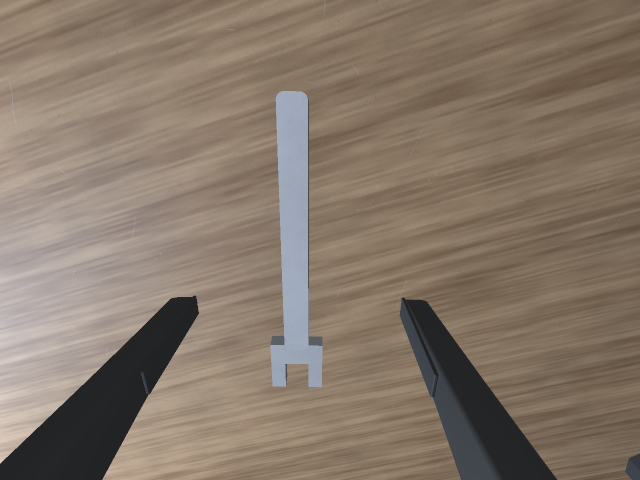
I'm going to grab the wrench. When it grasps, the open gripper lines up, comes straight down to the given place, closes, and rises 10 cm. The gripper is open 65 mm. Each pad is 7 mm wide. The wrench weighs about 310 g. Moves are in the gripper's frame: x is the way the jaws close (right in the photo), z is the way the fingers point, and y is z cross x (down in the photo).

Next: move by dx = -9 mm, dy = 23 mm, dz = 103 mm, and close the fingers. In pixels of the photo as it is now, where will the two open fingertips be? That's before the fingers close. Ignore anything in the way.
(246, 244) and (346, 245)

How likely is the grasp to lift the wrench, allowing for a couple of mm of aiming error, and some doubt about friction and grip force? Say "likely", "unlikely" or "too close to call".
likely
